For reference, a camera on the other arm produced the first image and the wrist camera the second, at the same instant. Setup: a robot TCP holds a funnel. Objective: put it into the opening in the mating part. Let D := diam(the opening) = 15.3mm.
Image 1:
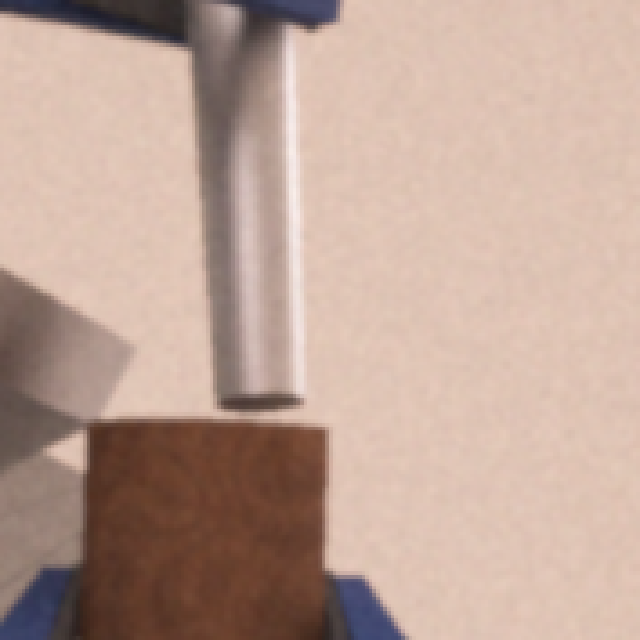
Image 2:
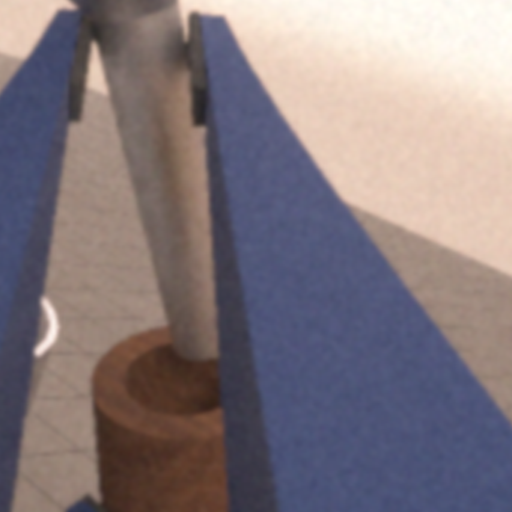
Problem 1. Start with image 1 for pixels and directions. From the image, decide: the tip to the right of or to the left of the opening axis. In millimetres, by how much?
right, 5 mm

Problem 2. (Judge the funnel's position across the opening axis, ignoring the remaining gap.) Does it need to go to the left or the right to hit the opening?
left

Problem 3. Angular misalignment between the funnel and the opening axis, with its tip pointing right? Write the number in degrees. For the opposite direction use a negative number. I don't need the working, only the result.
+5

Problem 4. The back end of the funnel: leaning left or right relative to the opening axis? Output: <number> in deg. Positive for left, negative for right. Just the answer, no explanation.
+5

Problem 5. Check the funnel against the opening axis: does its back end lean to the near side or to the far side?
far side
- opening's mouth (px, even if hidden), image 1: (207, 427)
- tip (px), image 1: (260, 403)
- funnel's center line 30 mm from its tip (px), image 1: (244, 109)
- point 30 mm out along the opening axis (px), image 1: (216, 115)
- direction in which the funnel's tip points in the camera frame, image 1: [0.04, 0.99, -0.14]
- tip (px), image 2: (206, 340)
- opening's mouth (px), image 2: (184, 376)
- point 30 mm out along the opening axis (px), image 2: (173, 159)
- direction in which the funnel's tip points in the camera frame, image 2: [0.21, 0.95, 0.23]
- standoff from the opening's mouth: 2 mm
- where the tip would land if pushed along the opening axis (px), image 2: (207, 356)
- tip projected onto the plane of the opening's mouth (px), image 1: (259, 429)

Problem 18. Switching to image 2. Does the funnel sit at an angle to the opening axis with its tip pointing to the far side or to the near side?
near side

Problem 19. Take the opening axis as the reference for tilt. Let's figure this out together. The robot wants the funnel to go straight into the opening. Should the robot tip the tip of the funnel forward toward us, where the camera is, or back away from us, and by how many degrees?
Back away from us, 3 degrees.

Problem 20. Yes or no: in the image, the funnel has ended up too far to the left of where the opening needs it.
No

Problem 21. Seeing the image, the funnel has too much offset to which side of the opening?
The right
